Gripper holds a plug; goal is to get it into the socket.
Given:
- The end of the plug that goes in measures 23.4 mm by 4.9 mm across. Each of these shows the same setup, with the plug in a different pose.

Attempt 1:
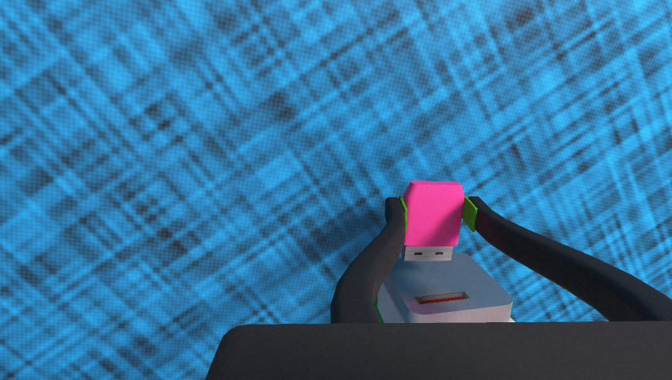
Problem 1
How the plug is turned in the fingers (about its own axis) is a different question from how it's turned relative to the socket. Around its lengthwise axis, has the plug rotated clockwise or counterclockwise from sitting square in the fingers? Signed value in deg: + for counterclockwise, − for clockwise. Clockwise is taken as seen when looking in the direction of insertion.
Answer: 9
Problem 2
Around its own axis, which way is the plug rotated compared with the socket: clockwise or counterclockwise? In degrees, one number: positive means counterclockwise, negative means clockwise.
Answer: -1
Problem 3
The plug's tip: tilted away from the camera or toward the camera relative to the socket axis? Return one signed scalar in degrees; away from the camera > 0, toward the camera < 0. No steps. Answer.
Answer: -4
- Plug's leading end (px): (425, 258)

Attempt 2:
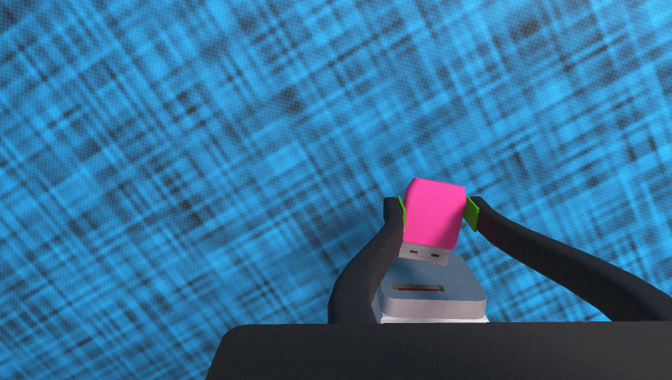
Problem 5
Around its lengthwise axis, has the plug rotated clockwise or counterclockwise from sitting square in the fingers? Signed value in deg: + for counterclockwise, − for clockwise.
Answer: 3
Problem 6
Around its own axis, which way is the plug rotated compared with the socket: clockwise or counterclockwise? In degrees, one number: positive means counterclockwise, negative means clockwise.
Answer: 2
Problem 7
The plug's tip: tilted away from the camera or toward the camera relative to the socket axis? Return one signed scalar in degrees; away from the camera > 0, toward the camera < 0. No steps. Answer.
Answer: -10
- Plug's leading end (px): (421, 259)
